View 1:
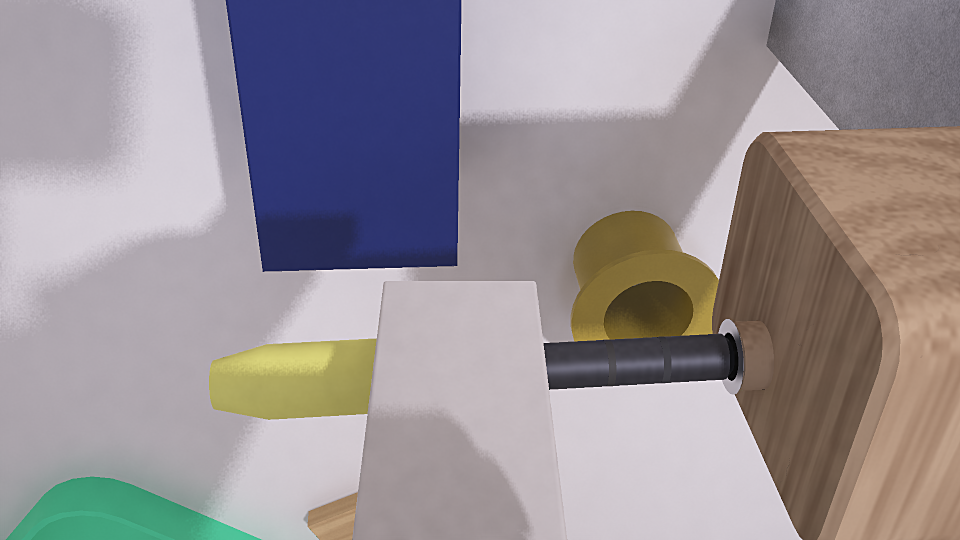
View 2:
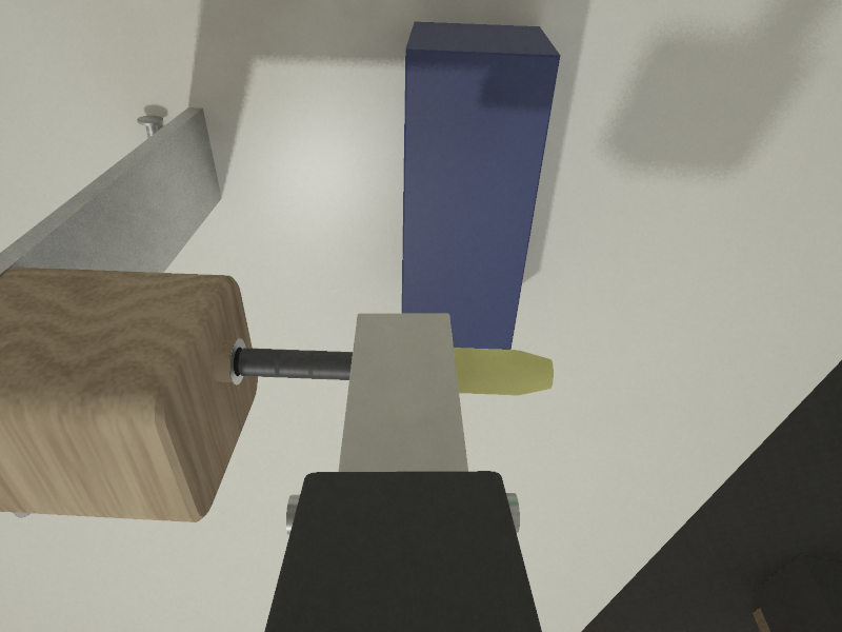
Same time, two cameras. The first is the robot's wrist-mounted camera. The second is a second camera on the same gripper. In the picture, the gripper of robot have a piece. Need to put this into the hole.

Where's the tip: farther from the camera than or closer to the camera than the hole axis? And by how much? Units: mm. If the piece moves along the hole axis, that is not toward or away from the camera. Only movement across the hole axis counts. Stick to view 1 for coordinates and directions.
0.0 mm

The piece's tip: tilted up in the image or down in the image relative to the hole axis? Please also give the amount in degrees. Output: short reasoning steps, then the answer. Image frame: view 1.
Tip at x=728, y=356
50 mm back along its center line: x=364, y=376
If it were straight, that would be at x=364, y=374
The difference has a component of 2.1 px down in the image
At about 7.52 px/mm, that's 2.1 / 7.52 = 0.3 mm
Its back end leans asin(0.3 / 50) = 0° that way
Final answer: 0°

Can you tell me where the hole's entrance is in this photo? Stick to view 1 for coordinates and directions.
x=730, y=356

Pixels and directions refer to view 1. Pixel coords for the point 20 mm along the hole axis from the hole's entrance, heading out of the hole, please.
x=587, y=363

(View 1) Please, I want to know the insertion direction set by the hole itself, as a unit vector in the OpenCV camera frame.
[1.00, -0.04, 0.08]

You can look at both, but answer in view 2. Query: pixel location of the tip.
x=239, y=361

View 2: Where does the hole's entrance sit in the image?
x=238, y=361

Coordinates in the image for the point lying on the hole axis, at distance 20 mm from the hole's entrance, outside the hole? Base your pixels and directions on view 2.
x=326, y=365

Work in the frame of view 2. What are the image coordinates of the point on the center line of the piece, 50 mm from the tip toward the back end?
x=460, y=370

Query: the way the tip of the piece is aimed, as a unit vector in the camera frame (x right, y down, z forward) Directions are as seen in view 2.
[-1.00, -0.03, 0.04]

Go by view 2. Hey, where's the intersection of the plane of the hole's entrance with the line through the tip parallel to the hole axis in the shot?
x=238, y=361

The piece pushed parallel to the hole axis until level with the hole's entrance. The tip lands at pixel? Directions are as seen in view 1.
x=730, y=356
